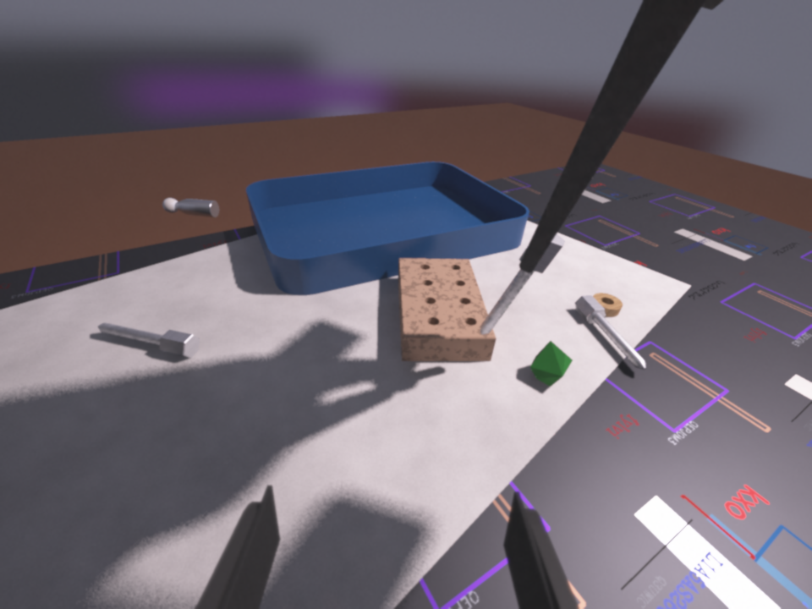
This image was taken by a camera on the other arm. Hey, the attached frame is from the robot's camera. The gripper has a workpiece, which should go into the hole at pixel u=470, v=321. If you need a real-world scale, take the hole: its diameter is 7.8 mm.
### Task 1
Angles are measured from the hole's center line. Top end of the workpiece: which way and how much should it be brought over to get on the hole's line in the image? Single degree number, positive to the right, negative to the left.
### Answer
-19°

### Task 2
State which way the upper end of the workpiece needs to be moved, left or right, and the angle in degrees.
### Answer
Left, 19 degrees

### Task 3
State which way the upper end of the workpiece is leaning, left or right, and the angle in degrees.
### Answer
Right, 19 degrees

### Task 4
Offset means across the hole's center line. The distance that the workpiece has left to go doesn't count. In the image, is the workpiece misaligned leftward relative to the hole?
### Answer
No

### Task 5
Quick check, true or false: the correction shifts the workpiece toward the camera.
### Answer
False

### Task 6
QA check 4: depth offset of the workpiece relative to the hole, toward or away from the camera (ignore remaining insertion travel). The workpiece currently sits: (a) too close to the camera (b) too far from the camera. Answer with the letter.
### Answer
a

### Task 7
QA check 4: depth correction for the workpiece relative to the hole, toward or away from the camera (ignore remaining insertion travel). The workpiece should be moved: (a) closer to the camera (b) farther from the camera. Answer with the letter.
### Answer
b
